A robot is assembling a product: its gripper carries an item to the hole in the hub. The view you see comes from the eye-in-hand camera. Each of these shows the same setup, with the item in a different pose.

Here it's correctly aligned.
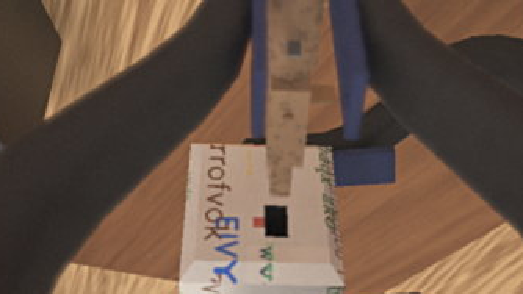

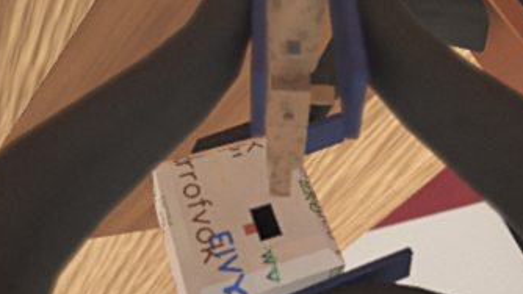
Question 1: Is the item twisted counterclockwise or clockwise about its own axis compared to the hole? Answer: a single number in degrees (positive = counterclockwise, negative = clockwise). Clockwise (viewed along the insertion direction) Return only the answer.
-19
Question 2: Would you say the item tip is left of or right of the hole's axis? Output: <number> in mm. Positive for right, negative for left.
1.3
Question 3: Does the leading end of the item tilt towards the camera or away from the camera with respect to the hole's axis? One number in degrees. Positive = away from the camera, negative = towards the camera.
-6
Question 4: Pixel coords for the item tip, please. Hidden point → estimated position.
[278, 185]
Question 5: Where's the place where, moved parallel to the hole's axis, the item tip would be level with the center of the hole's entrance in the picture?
[273, 219]

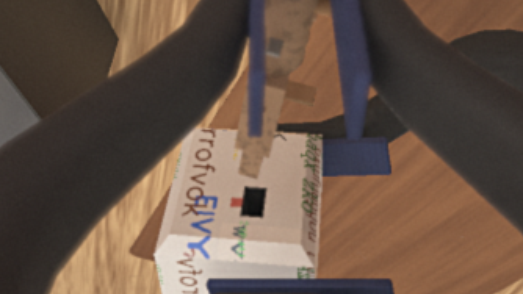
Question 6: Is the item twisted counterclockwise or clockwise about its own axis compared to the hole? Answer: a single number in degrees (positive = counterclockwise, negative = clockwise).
-6
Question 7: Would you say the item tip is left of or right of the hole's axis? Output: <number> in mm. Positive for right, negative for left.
0.0
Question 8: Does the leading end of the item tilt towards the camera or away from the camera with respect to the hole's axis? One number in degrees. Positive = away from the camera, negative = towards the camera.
6
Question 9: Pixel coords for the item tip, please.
[250, 165]
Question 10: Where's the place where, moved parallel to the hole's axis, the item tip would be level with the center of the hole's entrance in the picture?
[253, 202]

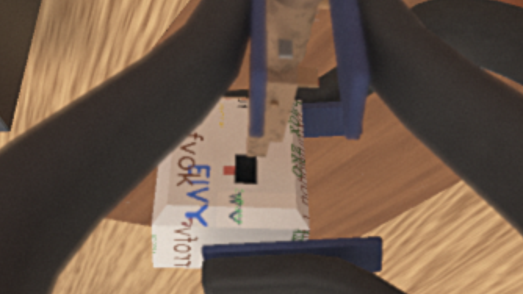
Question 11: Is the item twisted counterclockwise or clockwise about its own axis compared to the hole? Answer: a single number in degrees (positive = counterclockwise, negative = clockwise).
-1
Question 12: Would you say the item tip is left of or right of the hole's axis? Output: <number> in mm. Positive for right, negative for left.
1.4
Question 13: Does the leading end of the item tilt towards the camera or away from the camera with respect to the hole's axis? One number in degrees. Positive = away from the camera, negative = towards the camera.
6
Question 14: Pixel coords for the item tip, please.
[255, 145]
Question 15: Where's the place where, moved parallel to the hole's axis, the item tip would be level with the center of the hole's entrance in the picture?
[253, 169]

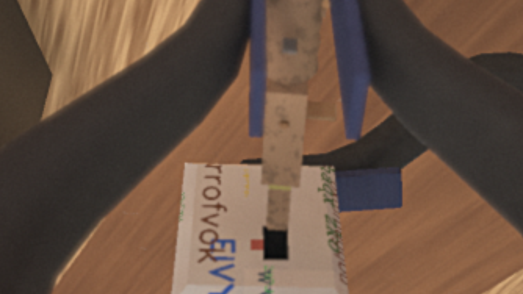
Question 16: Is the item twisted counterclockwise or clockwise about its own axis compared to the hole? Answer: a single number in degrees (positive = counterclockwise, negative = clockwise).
-4
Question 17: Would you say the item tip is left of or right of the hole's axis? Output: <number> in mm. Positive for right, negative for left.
0.0
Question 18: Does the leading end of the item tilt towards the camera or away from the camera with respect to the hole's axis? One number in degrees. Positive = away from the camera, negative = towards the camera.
-5
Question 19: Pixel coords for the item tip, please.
[277, 218]
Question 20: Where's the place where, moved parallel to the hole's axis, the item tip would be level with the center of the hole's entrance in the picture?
[275, 242]

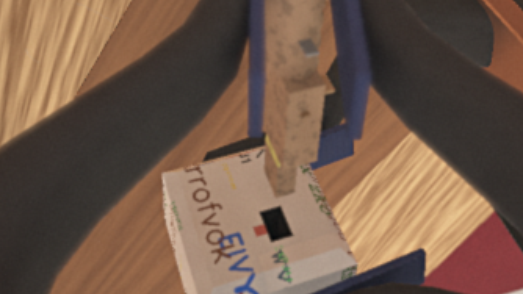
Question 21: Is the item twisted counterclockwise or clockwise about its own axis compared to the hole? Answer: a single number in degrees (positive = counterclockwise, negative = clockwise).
0
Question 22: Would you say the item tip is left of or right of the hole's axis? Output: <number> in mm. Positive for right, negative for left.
0.0
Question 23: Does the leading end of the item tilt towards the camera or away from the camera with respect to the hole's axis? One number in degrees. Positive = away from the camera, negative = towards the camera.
0
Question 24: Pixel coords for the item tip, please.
[278, 185]
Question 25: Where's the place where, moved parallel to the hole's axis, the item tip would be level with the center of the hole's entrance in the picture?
[275, 224]
